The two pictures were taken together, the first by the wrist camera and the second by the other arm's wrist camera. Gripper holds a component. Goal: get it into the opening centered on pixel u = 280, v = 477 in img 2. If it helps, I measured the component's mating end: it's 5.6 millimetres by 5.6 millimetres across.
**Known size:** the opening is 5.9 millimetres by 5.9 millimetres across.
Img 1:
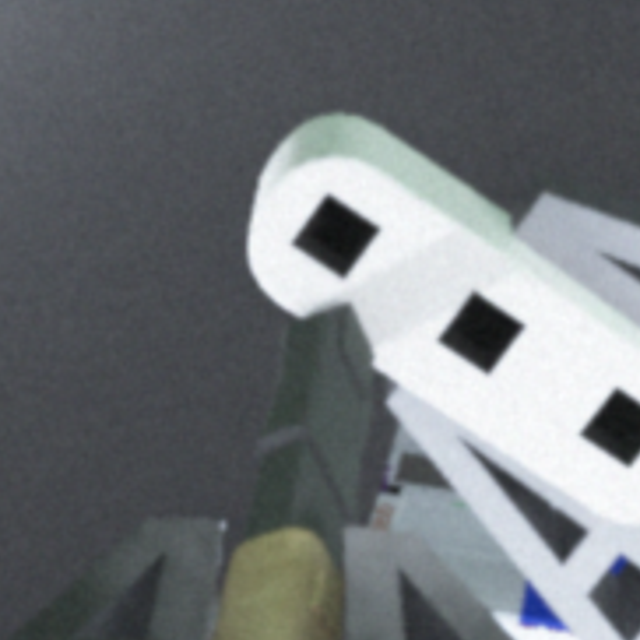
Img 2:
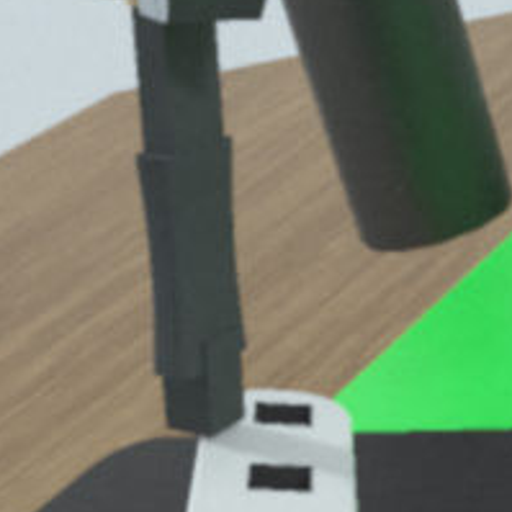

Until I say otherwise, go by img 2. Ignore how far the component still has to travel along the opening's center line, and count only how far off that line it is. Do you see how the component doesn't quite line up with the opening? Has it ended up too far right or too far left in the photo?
It's ended up too far left.
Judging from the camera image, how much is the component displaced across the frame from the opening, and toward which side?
7.3 mm toward the left
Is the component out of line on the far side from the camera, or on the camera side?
On the far side from the camera, 10.7 mm.
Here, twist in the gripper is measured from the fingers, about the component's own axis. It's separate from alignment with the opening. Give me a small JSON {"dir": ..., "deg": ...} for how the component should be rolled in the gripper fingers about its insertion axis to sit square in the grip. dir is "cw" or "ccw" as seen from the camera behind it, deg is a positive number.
{"dir": "cw", "deg": 27}
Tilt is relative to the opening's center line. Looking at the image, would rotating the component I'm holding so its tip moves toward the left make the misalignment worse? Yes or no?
No
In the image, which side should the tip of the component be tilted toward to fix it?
Left
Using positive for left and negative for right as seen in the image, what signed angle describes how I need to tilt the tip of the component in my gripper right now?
6°
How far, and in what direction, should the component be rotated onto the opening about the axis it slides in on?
32 degrees counterclockwise
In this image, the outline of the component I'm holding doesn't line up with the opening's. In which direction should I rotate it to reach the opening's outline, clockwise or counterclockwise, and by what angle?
Counterclockwise, 32°.
